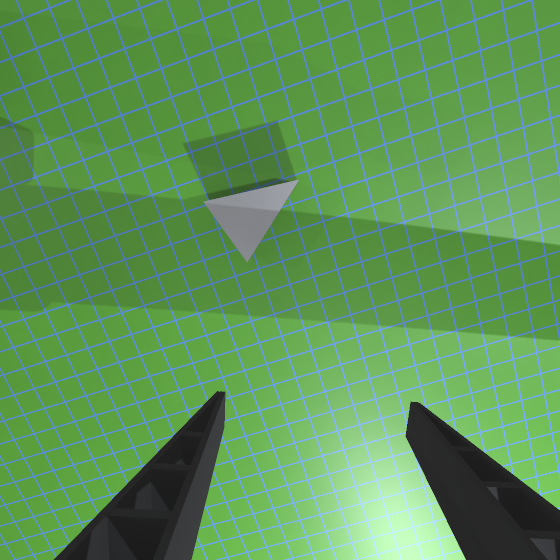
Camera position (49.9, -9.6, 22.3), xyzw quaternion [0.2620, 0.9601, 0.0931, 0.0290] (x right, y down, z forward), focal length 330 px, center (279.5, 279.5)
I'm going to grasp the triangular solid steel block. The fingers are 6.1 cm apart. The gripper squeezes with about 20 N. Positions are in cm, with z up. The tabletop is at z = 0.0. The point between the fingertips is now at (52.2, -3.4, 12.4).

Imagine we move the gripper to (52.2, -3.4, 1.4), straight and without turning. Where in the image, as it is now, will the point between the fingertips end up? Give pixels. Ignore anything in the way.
(299, 315)

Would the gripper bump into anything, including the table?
No.

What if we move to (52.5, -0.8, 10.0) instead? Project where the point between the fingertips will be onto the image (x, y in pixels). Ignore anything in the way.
(335, 432)

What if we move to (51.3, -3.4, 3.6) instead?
(314, 319)
